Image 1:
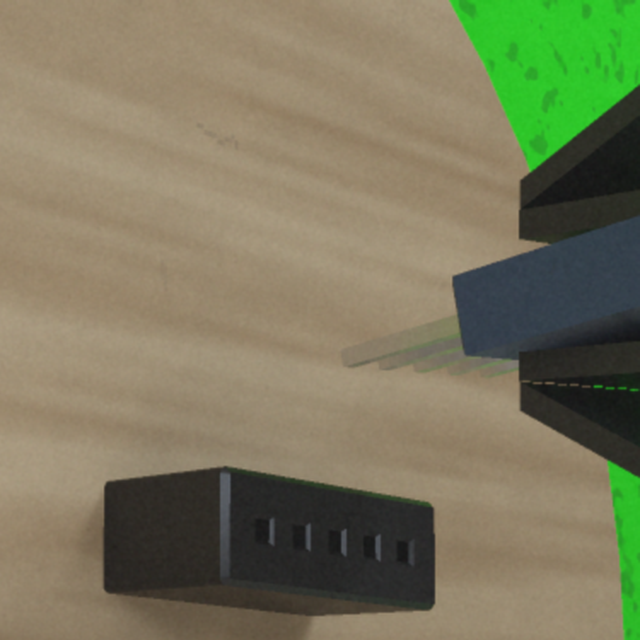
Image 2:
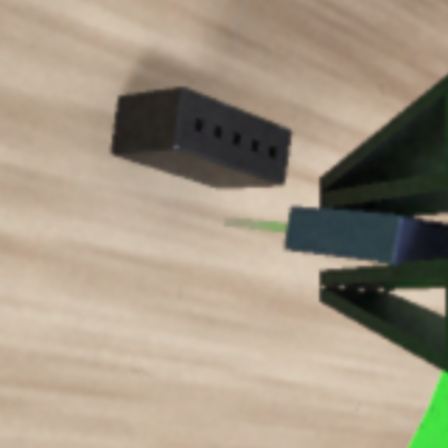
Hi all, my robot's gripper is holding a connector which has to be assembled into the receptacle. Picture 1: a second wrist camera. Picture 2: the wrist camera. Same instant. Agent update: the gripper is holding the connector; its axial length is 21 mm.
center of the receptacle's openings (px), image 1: (337, 541)
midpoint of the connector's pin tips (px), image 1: (418, 364)
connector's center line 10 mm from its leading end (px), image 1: (565, 322)
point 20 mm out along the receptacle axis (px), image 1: (638, 515)
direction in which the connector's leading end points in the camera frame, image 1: [-0.62, 0.19, 0.77]
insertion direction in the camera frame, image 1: [-0.62, 0.08, 0.78]
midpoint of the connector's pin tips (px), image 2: (267, 226)
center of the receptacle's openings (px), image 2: (238, 138)
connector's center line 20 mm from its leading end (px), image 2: (437, 245)
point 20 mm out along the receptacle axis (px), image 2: (400, 123)
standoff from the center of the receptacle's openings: 5.8 mm
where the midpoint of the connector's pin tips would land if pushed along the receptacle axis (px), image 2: (225, 227)
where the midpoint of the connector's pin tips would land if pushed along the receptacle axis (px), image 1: (339, 376)

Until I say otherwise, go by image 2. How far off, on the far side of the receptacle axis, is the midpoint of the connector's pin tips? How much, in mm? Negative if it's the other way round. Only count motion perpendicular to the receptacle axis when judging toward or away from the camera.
-2.7

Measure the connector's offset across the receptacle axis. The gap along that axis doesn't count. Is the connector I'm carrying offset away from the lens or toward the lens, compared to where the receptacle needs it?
It's offset toward the lens.

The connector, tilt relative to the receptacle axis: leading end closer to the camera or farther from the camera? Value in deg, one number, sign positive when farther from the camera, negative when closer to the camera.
+1

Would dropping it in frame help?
No

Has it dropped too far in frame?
Yes

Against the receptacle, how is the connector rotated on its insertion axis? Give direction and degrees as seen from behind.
Anticlockwise 6°

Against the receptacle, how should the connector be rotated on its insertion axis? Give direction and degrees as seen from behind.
Clockwise 6°

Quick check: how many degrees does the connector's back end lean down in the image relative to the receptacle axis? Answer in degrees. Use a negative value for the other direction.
+6

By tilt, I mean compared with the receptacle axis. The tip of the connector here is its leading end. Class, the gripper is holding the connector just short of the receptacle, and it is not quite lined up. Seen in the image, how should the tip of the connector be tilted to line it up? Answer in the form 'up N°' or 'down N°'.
down 6°

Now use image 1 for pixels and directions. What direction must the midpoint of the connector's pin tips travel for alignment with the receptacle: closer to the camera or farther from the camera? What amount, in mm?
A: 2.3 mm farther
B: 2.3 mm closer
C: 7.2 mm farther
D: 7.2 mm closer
B

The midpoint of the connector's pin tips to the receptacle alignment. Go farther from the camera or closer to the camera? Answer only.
closer
